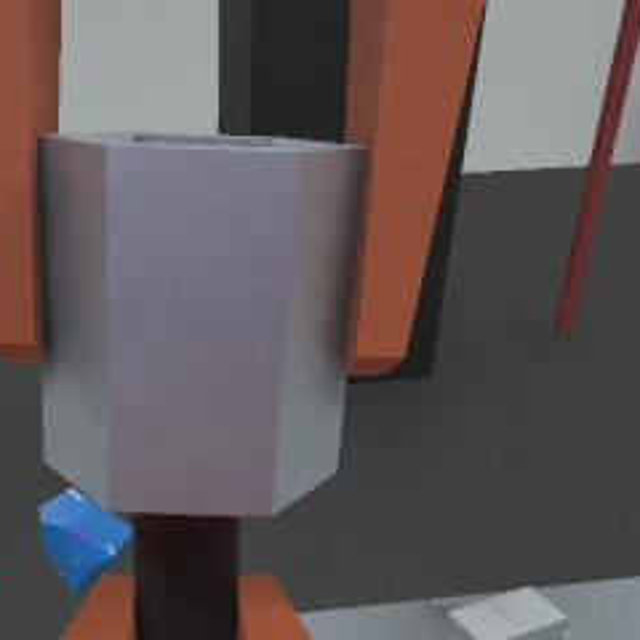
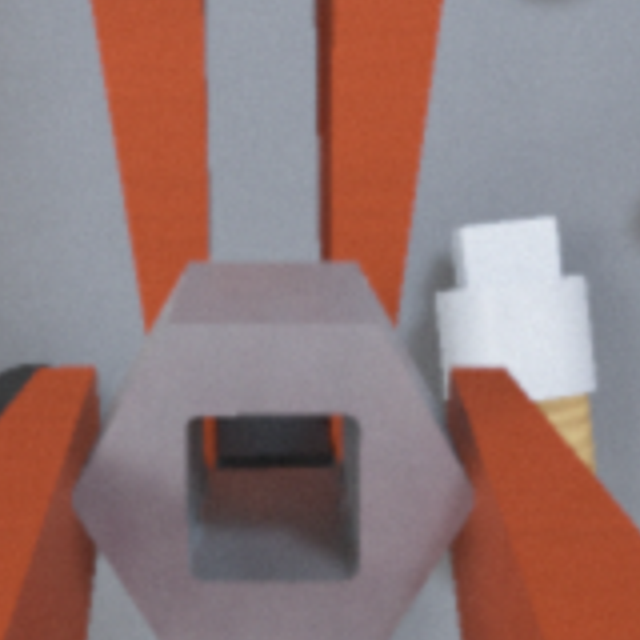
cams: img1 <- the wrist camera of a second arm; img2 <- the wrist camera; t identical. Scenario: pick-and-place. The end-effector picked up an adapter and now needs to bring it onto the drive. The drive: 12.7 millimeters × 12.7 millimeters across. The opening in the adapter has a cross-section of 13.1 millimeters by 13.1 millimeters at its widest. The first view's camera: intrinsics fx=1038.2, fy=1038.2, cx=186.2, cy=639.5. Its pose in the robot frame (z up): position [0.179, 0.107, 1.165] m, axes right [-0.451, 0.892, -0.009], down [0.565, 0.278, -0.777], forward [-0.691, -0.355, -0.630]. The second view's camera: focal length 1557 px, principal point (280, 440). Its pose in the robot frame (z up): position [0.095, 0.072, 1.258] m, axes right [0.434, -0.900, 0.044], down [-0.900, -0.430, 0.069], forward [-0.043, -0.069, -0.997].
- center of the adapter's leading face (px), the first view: (190, 469)
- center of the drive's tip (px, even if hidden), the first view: (186, 479)
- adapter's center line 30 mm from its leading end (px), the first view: (201, 159)
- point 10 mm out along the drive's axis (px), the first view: (186, 396)
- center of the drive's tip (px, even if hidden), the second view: (277, 519)
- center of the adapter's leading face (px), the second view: (273, 402)
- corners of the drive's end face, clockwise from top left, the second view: (224, 470), (329, 468), (329, 567), (226, 570)
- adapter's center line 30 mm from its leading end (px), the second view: (273, 493)
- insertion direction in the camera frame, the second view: [-0.04, -0.27, 0.96]
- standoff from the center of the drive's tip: 0.56 cm
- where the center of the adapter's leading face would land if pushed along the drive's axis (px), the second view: (271, 388)
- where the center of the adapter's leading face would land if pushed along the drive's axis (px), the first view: (190, 519)
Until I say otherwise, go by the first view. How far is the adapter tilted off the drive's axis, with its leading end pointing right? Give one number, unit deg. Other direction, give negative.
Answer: -2
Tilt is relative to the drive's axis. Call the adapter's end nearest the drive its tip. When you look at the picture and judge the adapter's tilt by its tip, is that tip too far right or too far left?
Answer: The tip is too far left.
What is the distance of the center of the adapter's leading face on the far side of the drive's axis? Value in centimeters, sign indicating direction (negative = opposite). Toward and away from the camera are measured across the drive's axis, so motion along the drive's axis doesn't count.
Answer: -1.36
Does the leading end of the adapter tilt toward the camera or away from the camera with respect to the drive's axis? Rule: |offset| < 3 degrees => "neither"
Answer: neither
